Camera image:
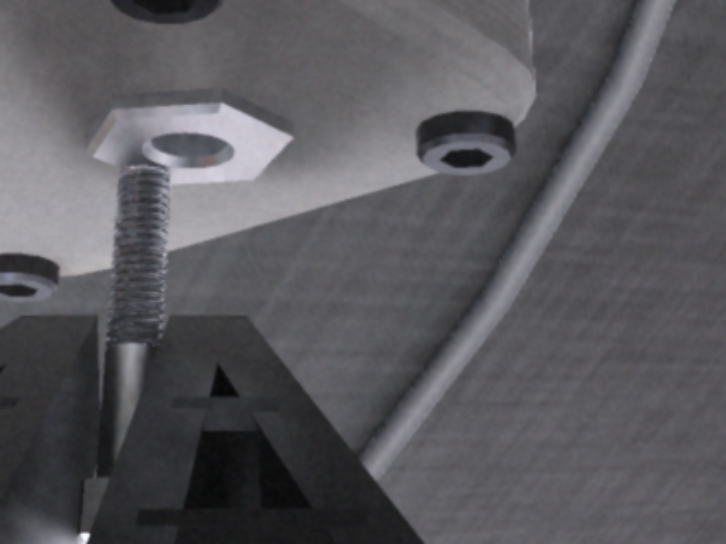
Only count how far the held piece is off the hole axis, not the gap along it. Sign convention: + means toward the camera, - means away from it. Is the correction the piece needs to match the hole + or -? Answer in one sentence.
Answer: The correction is +.

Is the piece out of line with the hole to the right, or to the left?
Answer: left

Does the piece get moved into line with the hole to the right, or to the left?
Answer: right
